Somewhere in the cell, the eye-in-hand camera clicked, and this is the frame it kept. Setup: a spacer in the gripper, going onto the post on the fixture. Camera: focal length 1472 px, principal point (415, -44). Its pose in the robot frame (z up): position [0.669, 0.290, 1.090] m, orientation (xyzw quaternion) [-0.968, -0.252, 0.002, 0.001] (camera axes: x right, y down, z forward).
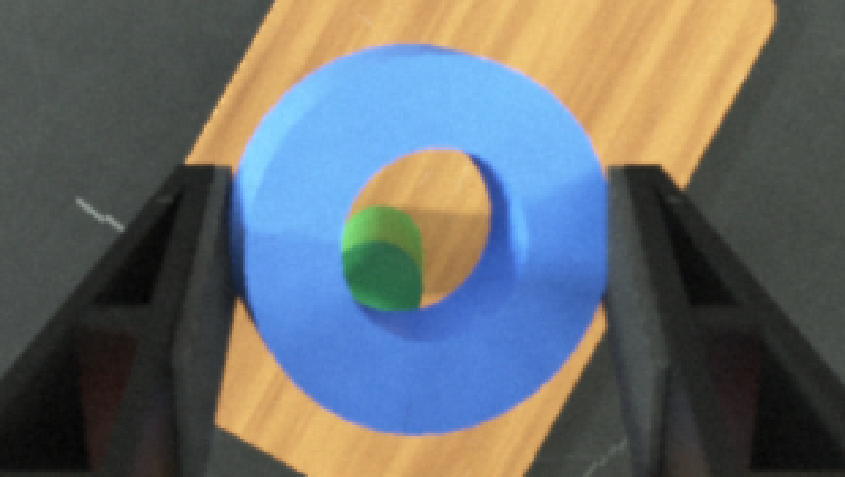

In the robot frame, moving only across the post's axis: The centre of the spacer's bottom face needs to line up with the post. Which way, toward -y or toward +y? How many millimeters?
10 mm -y
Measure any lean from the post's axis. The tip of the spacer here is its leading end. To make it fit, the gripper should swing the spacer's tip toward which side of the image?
Right
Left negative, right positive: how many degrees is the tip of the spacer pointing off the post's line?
-16°
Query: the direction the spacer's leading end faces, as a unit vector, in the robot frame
[-0.27, -0.10, -0.96]
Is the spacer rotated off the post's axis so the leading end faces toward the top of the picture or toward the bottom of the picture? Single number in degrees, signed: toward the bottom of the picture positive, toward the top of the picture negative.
-2
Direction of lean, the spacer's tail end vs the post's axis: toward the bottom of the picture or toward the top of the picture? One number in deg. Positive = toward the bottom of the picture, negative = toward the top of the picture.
+2
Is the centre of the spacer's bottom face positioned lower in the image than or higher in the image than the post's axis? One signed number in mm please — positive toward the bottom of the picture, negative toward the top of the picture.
-10
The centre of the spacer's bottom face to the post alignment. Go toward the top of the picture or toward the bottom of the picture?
Down
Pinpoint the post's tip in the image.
(375, 288)
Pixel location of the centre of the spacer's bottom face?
(404, 221)
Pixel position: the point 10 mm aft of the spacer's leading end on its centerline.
(429, 240)
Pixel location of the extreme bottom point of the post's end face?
(375, 337)
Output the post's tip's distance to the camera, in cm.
18.2 cm
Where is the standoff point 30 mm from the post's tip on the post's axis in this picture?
(366, 355)
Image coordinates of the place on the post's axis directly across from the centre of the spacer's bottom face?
(372, 306)
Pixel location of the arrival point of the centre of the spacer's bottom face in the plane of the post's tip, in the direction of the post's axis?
(404, 207)
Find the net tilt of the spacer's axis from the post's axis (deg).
17
